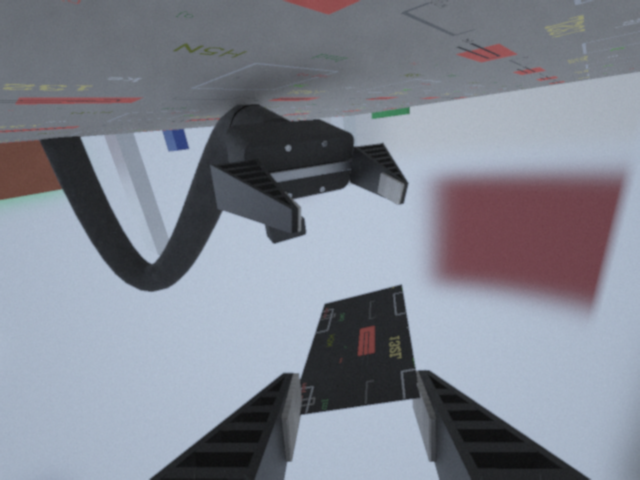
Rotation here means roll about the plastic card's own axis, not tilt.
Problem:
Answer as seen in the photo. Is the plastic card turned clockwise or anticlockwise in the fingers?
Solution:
anticlockwise
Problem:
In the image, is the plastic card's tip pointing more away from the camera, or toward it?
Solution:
away
